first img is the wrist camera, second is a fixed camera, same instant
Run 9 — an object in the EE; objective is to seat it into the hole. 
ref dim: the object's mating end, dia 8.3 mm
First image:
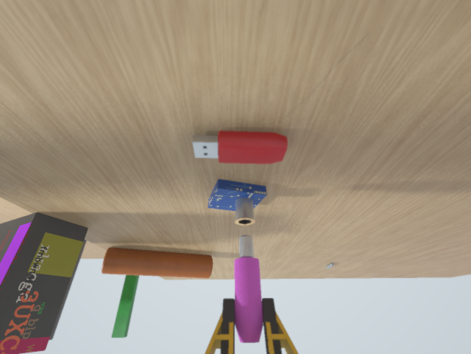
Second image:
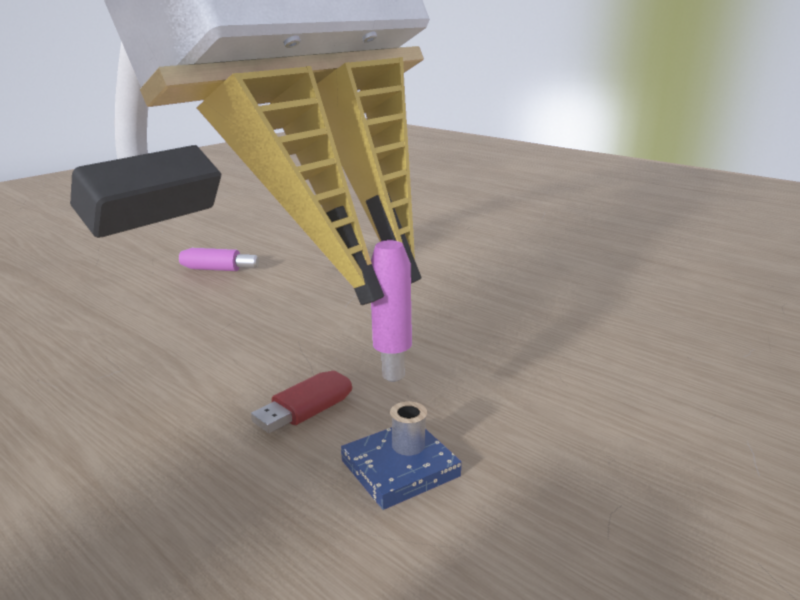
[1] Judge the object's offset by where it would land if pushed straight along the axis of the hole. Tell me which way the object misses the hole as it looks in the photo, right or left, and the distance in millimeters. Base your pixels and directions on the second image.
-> Left, 5.5 millimeters
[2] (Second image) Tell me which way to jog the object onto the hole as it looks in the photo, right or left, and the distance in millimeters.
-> Right, 5.5 millimeters
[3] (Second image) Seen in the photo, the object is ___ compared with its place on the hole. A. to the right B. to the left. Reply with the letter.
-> B
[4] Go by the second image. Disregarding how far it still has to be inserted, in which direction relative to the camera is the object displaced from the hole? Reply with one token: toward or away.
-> away
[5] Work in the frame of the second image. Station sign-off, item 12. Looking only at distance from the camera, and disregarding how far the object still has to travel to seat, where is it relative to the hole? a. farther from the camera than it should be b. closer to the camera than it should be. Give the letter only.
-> a
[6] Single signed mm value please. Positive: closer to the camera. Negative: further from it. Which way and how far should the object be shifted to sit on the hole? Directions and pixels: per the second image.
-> 4.7
